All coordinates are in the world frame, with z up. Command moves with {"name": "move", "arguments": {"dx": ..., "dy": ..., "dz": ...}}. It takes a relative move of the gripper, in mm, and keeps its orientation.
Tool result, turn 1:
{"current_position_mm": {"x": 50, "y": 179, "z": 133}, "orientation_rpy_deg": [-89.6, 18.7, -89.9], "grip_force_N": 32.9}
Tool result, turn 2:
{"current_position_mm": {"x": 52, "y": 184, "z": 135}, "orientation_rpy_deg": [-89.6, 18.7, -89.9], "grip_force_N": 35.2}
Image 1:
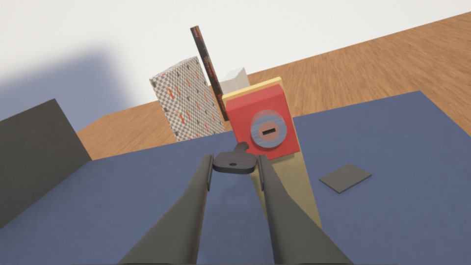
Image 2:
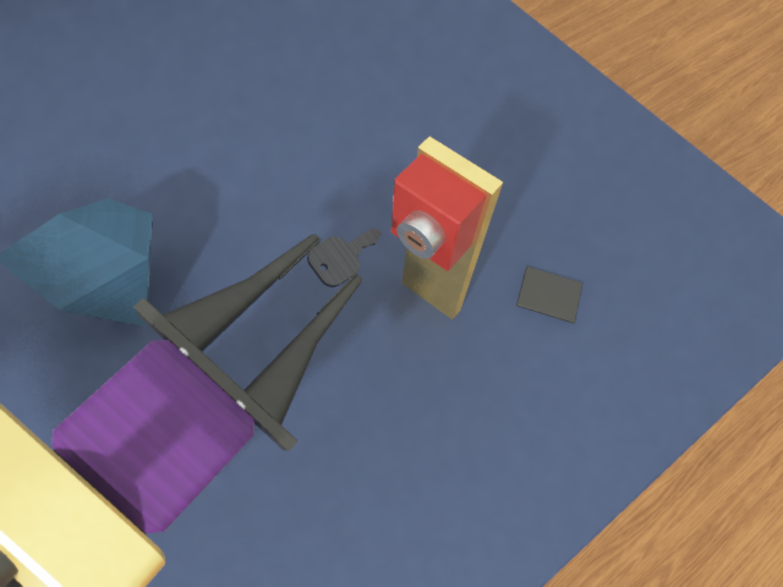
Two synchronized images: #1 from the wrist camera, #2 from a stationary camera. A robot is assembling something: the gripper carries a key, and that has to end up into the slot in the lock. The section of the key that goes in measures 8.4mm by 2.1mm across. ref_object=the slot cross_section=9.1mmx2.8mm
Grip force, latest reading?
35.2 N

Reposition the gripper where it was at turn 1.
{"name": "move", "arguments": {"dx": -2, "dy": -5, "dz": -2}}

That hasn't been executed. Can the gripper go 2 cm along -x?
{"name": "move", "arguments": {"dx": -20, "dy": 0, "dz": 0}}
